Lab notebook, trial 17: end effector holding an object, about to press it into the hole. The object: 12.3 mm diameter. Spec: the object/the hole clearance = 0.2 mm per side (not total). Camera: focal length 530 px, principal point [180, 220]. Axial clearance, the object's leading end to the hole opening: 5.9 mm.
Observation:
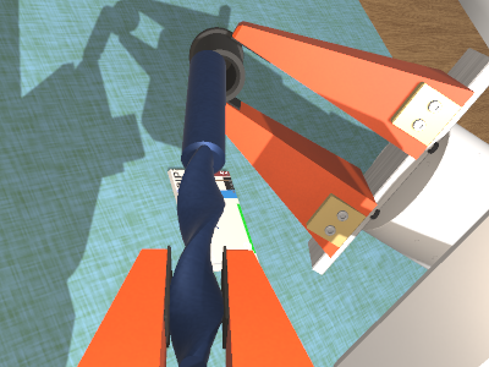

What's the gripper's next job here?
Tilt the object's tail end 16° up in the image, pivoting on its leading end. Shift the object 4.0 mm right and 5.7 mm down in the image. Then guide it straight in.
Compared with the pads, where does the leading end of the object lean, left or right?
Right
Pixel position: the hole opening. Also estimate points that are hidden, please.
[218, 77]
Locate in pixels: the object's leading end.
[207, 64]
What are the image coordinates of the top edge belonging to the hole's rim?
[219, 58]
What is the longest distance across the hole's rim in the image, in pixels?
37 px
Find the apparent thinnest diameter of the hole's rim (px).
35 px
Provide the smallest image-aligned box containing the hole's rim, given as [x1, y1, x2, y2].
[200, 58, 236, 94]
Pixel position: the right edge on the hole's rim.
[236, 77]
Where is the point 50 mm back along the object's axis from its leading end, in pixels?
[203, 160]
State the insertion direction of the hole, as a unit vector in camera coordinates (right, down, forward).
[0.03, -0.50, 0.86]
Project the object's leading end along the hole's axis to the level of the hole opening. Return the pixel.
[207, 60]
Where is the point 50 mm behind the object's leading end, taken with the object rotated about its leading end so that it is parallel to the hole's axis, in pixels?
[210, 113]
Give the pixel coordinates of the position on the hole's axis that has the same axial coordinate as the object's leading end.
[219, 81]
